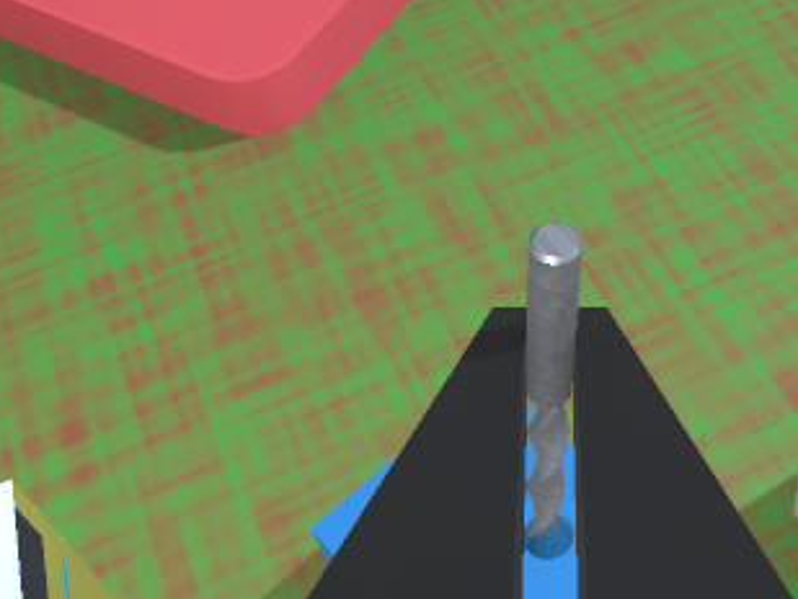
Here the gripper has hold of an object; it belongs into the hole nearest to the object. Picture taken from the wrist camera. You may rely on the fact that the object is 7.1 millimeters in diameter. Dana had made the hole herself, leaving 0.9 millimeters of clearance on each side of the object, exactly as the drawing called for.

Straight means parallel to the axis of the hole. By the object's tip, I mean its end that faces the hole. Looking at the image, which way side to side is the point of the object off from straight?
Left
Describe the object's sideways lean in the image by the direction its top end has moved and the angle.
Right, 5.8°
